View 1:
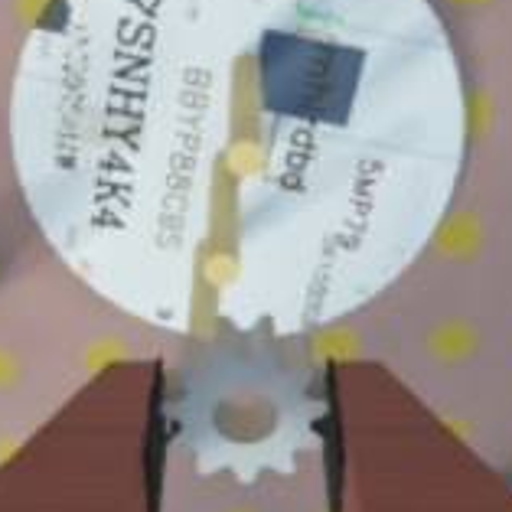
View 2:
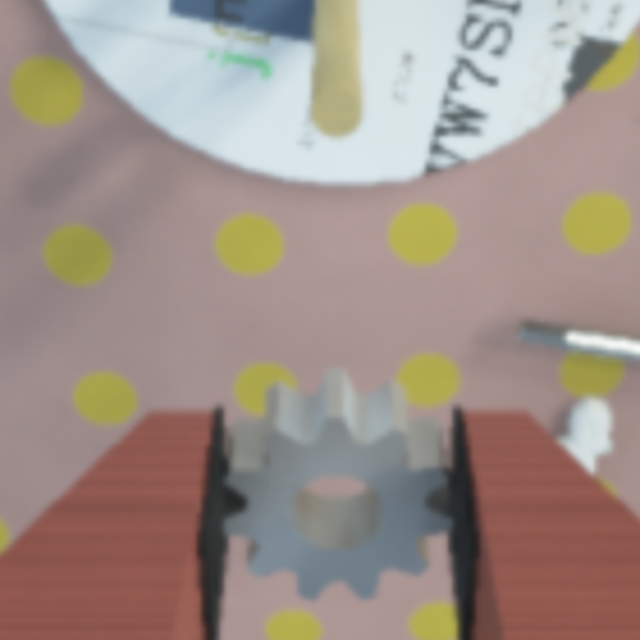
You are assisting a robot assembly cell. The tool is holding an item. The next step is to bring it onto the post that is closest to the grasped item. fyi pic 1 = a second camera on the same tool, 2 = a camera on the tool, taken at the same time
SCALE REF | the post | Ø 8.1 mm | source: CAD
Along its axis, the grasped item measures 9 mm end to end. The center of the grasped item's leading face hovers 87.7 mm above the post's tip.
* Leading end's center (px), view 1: [245, 381]
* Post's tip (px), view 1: [245, 159]
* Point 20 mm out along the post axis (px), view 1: [245, 198]
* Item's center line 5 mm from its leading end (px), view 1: [245, 402]
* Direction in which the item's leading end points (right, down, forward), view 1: [0.00, -0.55, 0.83]
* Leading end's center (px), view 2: [336, 462]
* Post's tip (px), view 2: [336, 113]
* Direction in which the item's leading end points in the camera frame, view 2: [0.00, -0.55, 0.83]
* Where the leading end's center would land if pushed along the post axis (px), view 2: [337, 130]
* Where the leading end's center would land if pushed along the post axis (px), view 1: [245, 146]
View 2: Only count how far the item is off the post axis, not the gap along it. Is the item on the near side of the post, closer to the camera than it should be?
No
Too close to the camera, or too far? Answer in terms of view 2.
Too far.
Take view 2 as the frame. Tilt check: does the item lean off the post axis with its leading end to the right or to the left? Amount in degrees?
0.0 deg
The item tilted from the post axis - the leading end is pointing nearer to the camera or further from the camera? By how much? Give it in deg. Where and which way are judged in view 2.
0.0 deg
